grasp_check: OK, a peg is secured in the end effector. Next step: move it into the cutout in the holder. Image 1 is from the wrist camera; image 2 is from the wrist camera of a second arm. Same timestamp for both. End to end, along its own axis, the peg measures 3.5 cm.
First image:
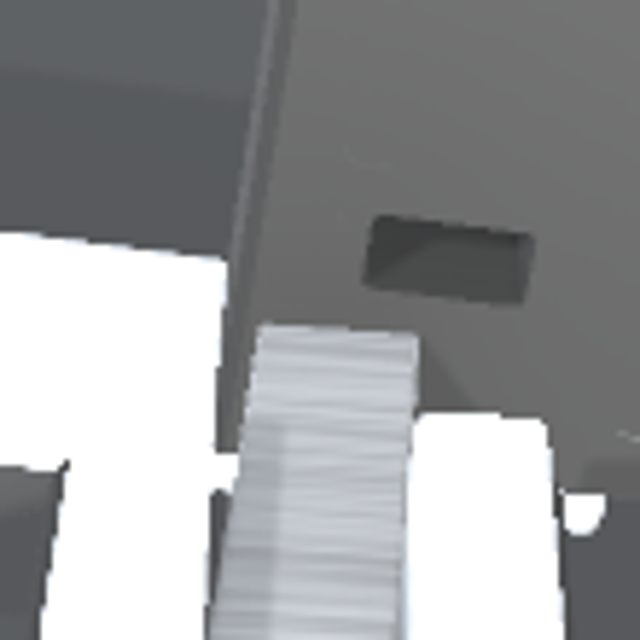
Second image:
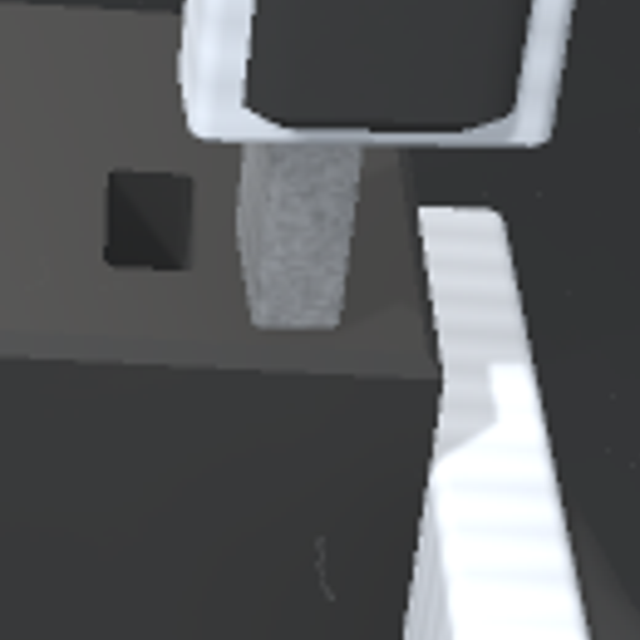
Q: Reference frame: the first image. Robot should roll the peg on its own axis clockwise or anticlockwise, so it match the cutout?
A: clockwise
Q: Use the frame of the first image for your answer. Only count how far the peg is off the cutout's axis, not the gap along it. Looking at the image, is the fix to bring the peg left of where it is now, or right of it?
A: The fix is to bring it right.
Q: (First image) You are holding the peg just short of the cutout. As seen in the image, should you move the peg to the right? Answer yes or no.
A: Yes
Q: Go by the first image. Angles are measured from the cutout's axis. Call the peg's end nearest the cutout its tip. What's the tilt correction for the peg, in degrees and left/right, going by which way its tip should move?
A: 3° left
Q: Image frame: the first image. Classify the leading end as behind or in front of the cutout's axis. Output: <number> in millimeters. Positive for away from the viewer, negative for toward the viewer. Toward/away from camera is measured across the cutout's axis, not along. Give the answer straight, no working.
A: 5.4
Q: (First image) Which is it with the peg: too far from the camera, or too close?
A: Too far from the camera, 5.4 mm.
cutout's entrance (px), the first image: [449, 261]
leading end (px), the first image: [337, 360]
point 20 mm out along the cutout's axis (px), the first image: [457, 499]
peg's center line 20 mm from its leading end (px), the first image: [308, 602]
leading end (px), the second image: [285, 277]
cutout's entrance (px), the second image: [150, 219]
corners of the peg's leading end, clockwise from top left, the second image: [233, 225], [316, 225], [339, 332], [252, 333]
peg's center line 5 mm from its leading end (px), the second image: [296, 189]
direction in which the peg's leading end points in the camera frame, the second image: [-0.11, 0.88, 0.46]
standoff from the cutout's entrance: 0.3 mm
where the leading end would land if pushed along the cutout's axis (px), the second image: [284, 283]
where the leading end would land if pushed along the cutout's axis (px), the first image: [337, 356]
